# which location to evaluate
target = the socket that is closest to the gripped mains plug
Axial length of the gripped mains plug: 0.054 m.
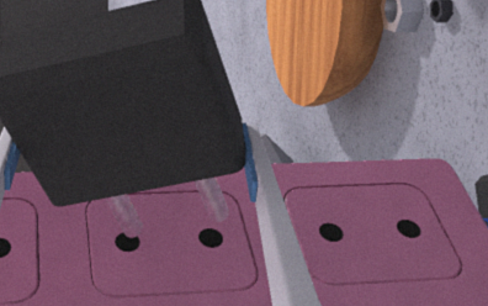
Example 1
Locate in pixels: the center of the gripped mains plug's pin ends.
(176, 222)
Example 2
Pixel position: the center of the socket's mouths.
(169, 239)
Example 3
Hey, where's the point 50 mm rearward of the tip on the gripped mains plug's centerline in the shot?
(96, 54)
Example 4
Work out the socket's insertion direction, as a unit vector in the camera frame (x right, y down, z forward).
[-0.07, 0.79, 0.61]
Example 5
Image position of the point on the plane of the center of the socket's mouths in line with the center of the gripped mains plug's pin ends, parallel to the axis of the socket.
(171, 253)
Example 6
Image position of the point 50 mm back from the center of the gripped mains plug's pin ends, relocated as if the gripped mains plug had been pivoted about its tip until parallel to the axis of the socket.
(205, 33)
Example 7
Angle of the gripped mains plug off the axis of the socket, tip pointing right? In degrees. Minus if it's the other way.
21
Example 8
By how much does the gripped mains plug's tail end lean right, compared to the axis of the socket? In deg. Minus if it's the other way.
-21
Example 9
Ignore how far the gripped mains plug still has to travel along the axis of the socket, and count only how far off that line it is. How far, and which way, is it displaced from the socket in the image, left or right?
1 mm right
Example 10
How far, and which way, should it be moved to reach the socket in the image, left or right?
1 mm left
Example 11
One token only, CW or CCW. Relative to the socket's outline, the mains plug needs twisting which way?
CCW
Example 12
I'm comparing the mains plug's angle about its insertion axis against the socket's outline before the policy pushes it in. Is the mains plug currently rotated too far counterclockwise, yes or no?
No.
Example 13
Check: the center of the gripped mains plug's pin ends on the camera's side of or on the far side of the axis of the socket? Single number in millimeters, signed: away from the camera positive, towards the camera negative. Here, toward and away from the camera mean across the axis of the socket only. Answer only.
-4
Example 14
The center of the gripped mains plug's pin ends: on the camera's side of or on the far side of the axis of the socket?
Camera's side
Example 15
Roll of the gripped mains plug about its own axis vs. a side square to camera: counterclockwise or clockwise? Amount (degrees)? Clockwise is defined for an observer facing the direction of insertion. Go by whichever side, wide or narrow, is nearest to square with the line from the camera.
Clockwise, 20 degrees
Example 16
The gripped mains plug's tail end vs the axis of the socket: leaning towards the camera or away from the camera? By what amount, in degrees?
Towards, 7 degrees
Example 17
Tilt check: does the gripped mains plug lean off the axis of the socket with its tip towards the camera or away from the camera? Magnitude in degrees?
Away, 7 degrees
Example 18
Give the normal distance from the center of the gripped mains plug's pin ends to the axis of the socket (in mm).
4 mm
